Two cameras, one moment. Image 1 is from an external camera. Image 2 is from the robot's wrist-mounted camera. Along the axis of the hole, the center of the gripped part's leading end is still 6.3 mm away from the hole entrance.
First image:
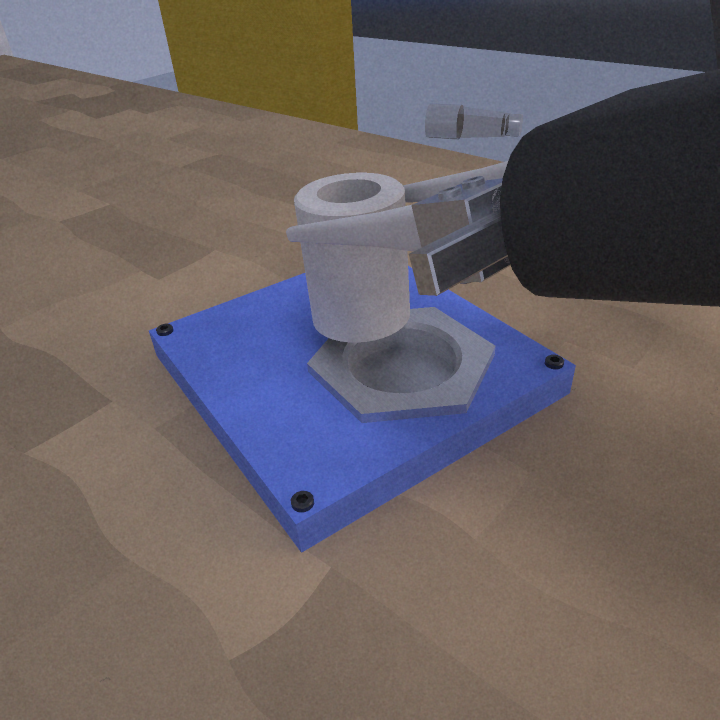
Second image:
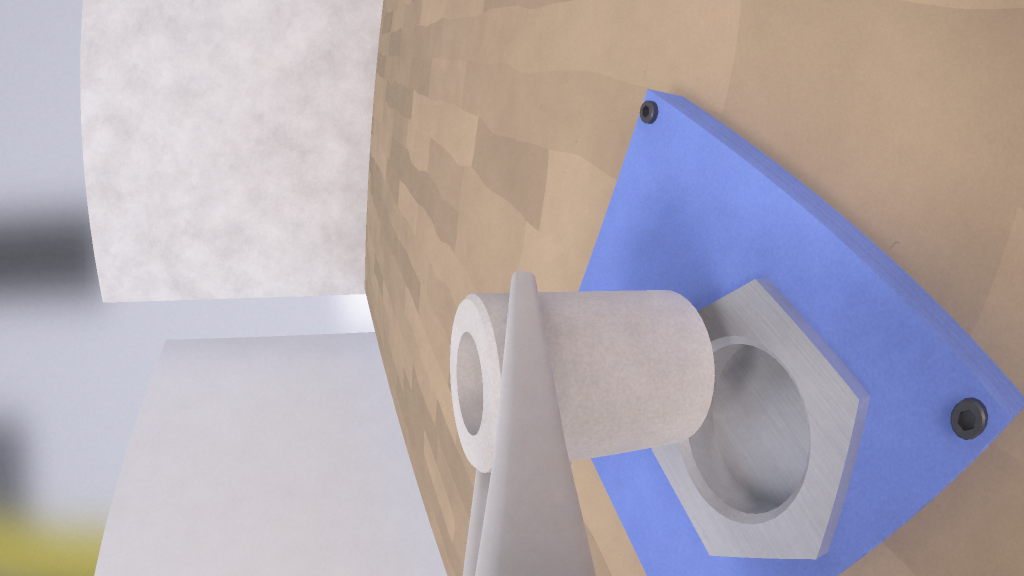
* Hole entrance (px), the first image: (401, 354)
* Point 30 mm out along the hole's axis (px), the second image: (630, 457)
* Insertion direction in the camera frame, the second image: [0.93, -0.03, 0.36]

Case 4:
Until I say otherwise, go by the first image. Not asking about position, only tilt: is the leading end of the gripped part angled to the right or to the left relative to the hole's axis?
Right
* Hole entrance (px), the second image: (735, 432)
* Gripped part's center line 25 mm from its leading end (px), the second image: (576, 375)
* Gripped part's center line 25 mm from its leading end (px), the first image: (355, 257)

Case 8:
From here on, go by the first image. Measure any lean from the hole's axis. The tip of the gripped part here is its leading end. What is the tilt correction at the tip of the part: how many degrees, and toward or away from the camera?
1.5° away from the camera
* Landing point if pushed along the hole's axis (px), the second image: (684, 364)
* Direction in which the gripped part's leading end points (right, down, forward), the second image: [0.94, -0.01, 0.33]

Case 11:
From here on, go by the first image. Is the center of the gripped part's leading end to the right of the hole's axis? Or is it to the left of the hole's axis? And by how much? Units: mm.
15 mm left

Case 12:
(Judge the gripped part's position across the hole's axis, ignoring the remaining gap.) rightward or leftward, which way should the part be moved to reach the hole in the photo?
rightward

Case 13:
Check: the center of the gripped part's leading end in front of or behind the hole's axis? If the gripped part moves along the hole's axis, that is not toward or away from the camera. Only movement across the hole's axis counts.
Behind

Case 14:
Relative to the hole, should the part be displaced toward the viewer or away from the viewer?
Toward the viewer
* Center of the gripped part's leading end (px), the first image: (361, 315)
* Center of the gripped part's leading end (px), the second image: (665, 366)
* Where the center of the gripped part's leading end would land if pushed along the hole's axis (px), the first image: (362, 328)

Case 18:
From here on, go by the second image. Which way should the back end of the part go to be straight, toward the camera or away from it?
Toward the camera, by 1.8°.

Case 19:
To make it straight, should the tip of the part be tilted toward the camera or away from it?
The tip should be tilted 1.8° away from the camera.
